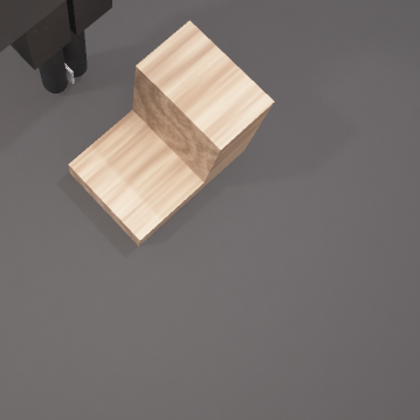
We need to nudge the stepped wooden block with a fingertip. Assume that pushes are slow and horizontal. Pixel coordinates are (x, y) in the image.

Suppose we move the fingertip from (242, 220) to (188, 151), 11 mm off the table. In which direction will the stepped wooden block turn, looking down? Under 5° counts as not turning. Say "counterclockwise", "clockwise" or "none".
none
